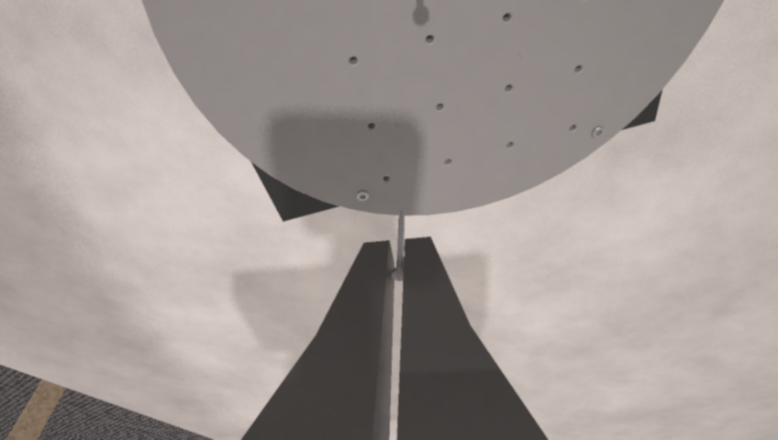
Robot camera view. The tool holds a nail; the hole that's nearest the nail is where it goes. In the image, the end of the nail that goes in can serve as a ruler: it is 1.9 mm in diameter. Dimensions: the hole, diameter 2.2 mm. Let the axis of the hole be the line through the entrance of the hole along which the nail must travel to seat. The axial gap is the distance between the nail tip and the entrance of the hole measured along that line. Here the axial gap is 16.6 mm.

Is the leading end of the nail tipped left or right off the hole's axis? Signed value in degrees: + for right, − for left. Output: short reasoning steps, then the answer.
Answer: Leading end at (401, 209)
20 mm back along its center line: (400, 254)
If it were straight, that would be at (415, 259)
The difference has a component of 13.3 px left
At about 3.75 px/mm, that's 13.3 / 3.75 = 3.5 mm
Its tail end leans asin(3.5 / 20) = 10° that way, so its leading end points right
So: 10

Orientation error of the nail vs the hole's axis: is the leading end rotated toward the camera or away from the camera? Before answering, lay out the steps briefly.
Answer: If it were straight, the nail would be seen about 44° from end-on
It's seen about 36° from end-on
Its tail end leans 44 - 36 = 8° toward the camera, so its leading end points away from the camera
So: away

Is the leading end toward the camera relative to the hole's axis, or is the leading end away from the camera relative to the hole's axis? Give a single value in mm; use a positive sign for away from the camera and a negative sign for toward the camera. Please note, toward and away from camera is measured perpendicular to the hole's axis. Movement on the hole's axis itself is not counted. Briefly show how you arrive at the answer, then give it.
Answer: Leading end at (401, 209), hole at (386, 179)
Gap along the axis ≈ 16.6 mm
Pushed straight in, it lands at (392, 175)
Its miss has a component of 1.7 px toward the camera
Scale that way ≈ 2.39 px/mm
Offset = 1.7 / 2.39 = 0.7 mm
So: -0.7
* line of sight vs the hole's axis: 39 deg
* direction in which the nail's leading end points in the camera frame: [0.04, -0.62, 0.79]
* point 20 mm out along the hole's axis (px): (397, 221)
